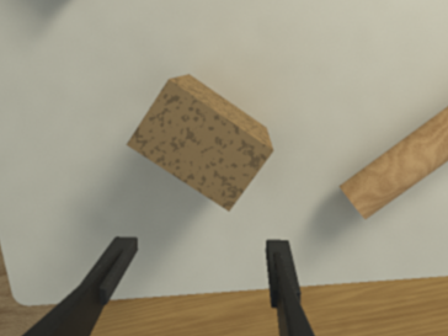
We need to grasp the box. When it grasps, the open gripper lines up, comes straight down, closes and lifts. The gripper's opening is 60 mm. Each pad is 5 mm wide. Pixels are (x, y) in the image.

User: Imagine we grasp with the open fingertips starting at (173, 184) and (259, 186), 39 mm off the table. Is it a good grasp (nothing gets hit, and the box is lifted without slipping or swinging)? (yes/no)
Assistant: no
